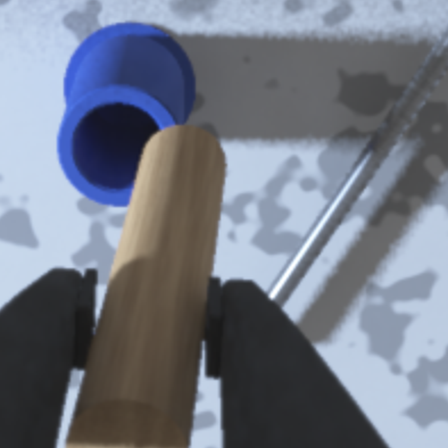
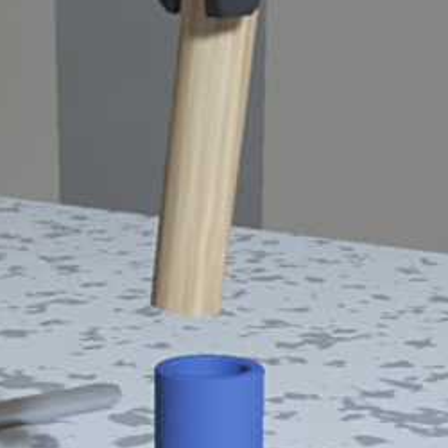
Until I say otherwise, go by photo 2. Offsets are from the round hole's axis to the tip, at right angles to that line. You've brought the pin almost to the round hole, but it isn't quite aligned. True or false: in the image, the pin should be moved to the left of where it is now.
False
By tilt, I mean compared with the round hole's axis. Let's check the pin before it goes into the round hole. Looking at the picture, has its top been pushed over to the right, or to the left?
Right
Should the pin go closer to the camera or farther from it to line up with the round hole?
Closer
